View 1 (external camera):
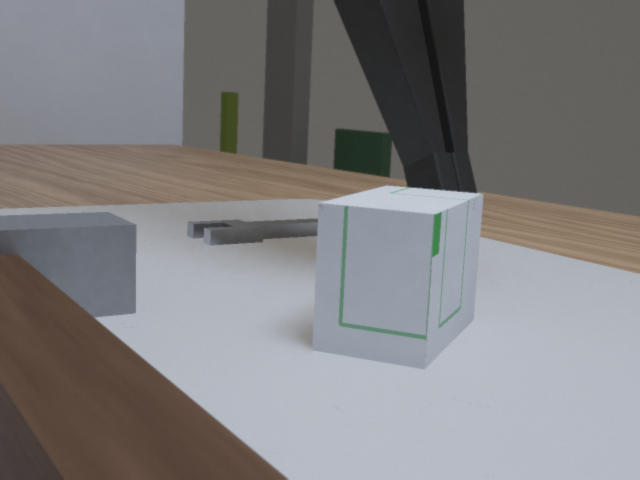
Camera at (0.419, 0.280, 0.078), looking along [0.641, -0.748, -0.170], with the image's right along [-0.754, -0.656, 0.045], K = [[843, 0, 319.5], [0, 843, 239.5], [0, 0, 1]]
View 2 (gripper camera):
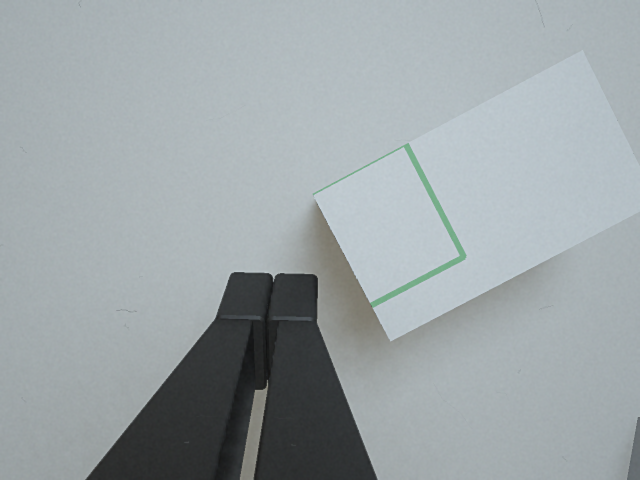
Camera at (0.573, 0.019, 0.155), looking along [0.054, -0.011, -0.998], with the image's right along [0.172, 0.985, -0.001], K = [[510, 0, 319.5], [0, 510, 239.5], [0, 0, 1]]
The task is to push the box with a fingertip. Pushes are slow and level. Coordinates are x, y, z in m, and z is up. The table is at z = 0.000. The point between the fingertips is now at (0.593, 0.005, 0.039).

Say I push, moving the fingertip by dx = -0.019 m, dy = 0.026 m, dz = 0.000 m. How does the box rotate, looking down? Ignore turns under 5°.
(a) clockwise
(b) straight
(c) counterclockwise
a
